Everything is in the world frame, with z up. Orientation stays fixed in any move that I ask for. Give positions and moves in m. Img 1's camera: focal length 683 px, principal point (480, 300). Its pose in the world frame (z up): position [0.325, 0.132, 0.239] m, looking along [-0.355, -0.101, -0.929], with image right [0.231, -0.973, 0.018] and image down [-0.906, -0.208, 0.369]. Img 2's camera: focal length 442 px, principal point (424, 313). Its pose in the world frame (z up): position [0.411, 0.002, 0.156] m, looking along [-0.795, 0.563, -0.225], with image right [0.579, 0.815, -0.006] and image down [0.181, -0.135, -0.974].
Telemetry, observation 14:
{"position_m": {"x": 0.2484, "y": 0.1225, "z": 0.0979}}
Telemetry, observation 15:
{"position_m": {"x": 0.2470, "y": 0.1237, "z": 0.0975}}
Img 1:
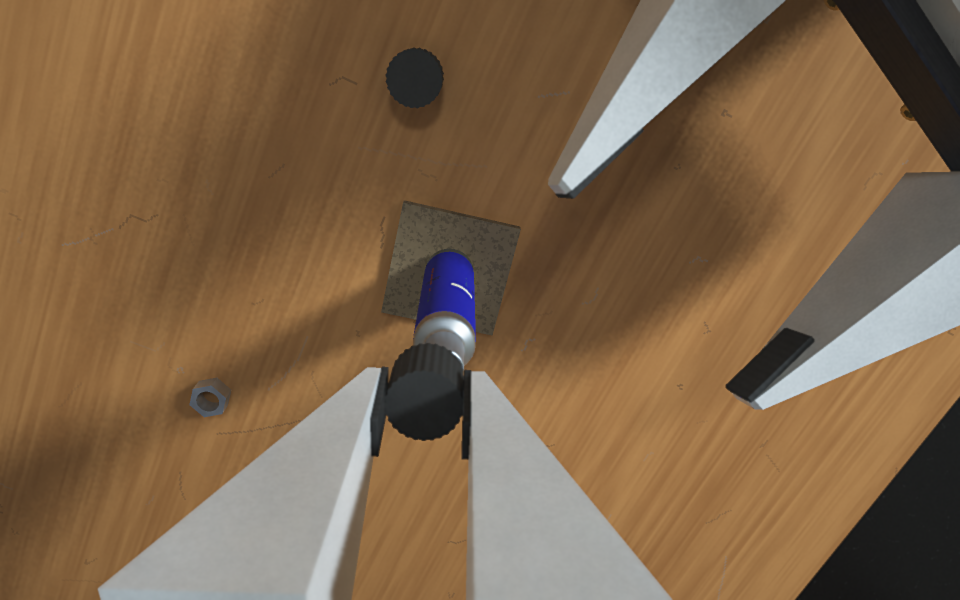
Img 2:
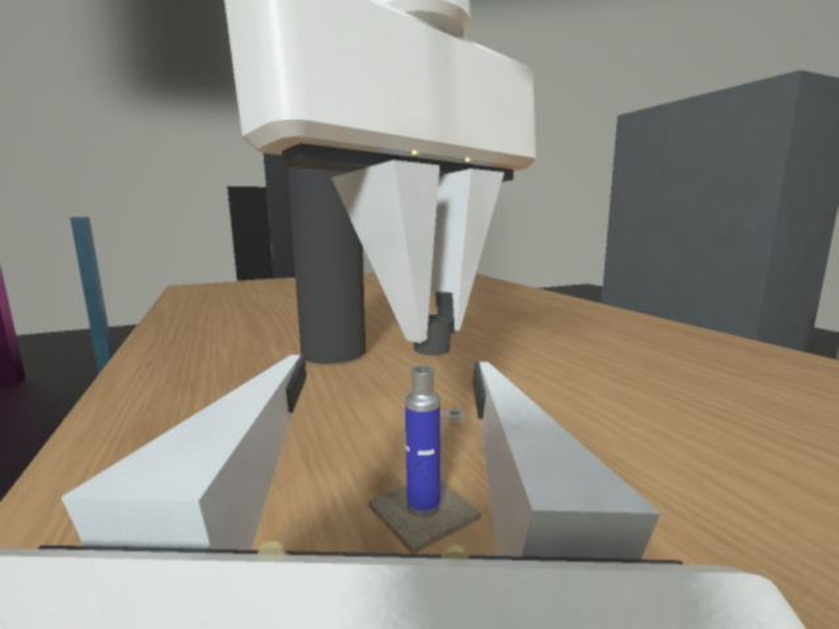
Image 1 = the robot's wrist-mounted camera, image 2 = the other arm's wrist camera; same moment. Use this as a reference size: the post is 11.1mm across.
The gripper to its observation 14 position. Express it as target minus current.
{"x": 0.0014, "y": -0.0012, "z": 0.0004}
